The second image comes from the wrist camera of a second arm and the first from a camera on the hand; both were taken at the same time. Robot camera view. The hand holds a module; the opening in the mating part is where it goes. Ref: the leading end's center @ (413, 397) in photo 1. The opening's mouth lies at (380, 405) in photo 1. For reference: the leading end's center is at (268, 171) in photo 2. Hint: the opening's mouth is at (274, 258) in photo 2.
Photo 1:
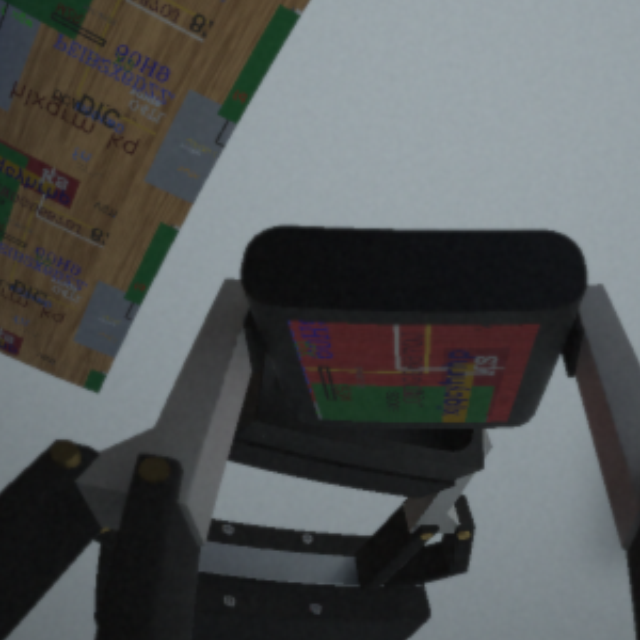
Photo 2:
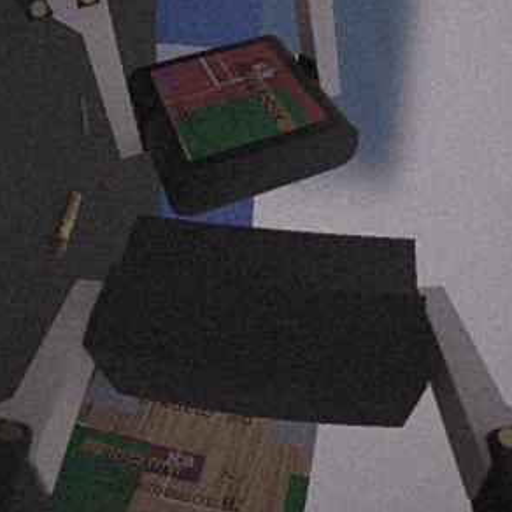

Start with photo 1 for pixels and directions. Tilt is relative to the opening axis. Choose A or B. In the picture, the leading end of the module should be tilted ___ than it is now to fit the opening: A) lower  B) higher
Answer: B
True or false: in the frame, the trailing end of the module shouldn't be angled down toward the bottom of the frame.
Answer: False
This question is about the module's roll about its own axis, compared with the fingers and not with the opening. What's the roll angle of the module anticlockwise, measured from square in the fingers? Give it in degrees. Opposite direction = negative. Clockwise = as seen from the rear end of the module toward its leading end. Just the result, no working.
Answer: 0.0
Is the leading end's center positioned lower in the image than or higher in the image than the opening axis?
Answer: lower
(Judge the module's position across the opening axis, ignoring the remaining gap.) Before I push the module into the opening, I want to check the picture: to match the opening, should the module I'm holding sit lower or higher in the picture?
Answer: higher
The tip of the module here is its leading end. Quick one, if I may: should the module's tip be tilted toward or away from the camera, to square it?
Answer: Toward
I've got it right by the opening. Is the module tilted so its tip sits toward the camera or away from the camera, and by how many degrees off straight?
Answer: Tip away from the camera, 24.7°
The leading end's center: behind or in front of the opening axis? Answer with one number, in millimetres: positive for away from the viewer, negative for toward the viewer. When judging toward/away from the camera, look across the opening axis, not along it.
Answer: -7.9
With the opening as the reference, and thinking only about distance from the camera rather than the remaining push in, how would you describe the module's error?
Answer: Closer to the camera than the target
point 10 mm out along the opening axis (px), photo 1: (398, 395)
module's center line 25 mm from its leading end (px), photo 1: (413, 352)
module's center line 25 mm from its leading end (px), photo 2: (238, 121)
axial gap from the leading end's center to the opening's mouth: 25.5 mm
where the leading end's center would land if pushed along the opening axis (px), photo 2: (255, 242)
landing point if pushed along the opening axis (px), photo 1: (364, 423)
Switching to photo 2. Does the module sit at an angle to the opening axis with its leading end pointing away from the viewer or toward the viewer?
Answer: toward
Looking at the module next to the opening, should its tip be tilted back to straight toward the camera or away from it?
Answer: Its tip should be tilted back away from the camera.
